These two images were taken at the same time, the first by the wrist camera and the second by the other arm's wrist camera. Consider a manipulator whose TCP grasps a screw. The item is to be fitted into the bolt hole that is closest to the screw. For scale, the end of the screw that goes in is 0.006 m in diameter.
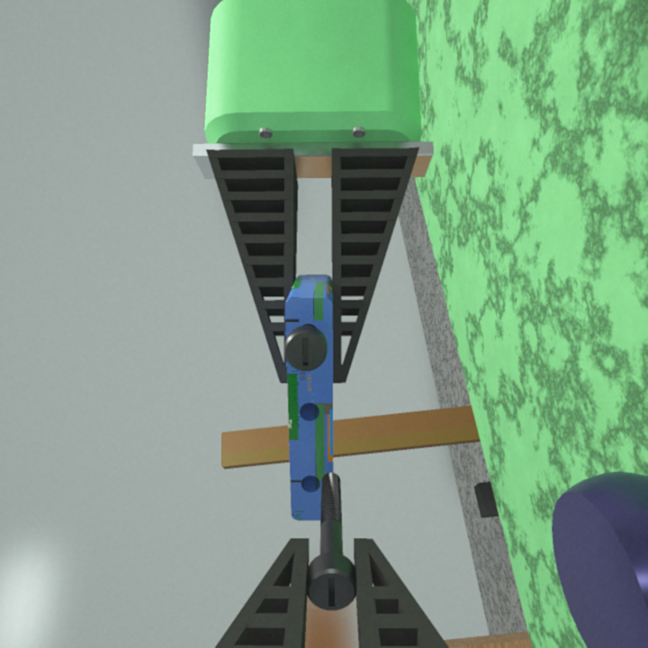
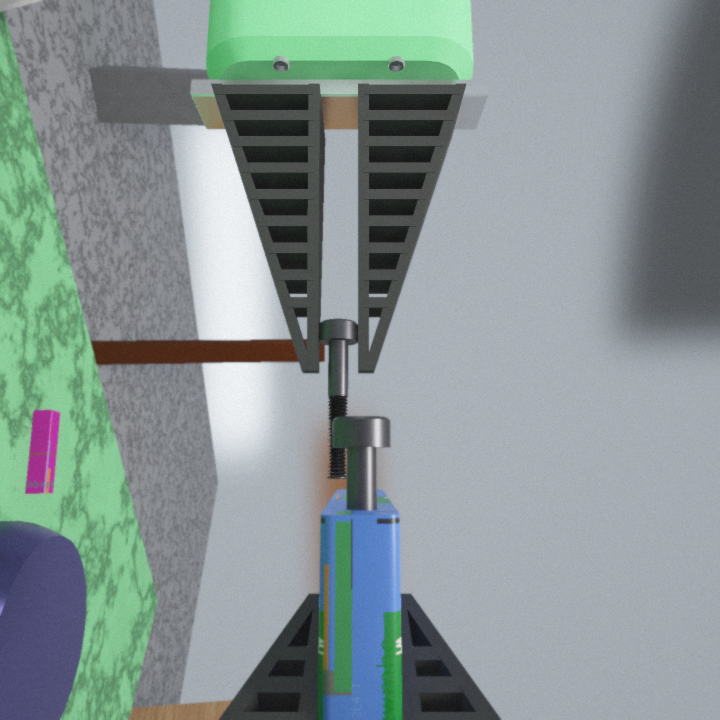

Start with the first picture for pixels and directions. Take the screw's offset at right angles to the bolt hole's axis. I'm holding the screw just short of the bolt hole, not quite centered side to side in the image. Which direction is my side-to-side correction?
Leftward.

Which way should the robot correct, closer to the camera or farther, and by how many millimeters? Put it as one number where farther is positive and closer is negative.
+4.1 mm
